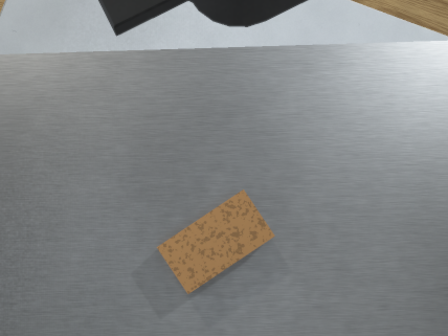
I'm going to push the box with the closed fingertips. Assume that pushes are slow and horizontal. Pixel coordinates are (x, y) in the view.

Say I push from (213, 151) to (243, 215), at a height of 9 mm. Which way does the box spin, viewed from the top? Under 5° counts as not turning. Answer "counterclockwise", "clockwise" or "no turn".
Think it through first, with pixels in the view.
In the view, it goes mostly down.
The center of mass is at (215, 242).
The push's line passes right of the center of mass.
Pushing down, right of the center of mass, turns it clockwise.
Answer: clockwise
